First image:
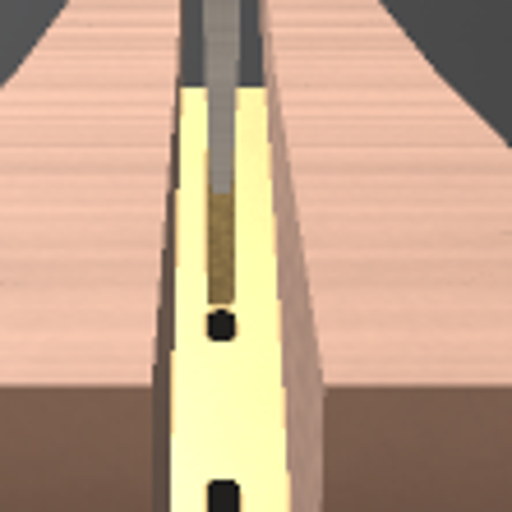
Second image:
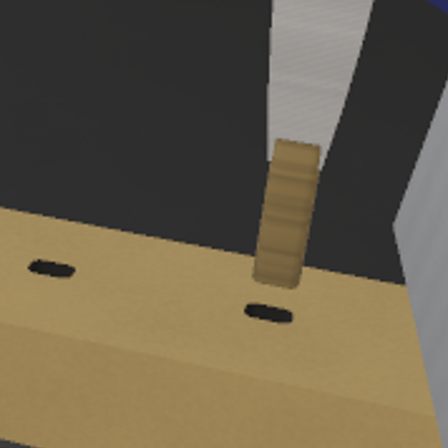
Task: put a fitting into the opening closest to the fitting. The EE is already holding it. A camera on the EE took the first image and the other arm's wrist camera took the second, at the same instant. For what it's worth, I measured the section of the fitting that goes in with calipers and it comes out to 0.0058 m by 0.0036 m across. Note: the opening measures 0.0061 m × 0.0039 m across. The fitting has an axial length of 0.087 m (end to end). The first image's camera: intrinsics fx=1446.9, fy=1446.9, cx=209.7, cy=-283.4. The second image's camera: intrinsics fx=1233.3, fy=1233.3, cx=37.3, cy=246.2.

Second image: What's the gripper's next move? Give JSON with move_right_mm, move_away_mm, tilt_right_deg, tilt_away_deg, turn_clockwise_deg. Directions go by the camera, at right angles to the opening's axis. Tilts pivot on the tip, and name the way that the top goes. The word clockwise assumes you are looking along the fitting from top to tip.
{"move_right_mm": -0.1, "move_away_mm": 0.0, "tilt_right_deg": 0, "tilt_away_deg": 0, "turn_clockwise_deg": 0}
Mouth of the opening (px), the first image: (220, 325)
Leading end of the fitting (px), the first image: (220, 292)
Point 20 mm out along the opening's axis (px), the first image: (220, 182)
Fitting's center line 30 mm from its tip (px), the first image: (221, 72)
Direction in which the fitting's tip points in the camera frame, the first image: [0.00, 0.97, 0.24]
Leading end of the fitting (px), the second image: (275, 279)
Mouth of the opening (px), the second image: (268, 313)
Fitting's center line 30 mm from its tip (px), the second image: (315, 45)
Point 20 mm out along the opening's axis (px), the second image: (294, 166)
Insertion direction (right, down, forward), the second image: [-0.06, 0.89, 0.46]
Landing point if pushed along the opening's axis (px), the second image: (269, 313)
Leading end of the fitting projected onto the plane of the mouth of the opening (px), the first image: (220, 326)
